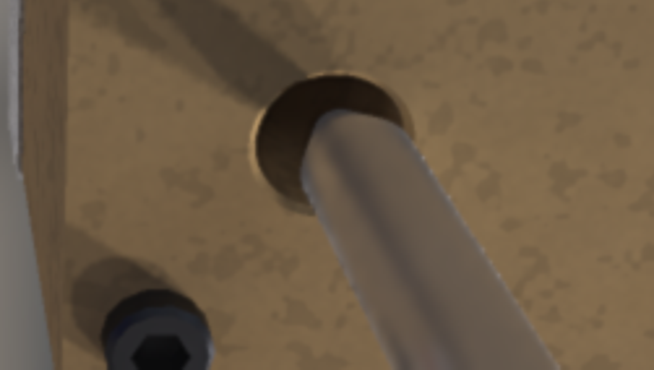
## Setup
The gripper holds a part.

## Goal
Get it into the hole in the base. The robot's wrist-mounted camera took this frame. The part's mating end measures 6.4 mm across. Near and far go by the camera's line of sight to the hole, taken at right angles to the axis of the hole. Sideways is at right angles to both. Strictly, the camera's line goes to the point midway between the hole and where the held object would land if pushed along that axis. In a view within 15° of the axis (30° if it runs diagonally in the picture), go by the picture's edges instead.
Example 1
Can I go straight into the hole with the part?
Yes. It's lined up and straight, so guide it straight in.

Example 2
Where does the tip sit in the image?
(338, 131)

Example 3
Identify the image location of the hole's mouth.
(332, 145)

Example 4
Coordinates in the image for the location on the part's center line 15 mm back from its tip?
(433, 300)

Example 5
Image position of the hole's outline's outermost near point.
(299, 86)

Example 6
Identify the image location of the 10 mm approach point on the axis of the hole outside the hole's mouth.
(389, 251)

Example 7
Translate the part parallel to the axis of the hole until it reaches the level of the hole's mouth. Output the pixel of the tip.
(337, 130)
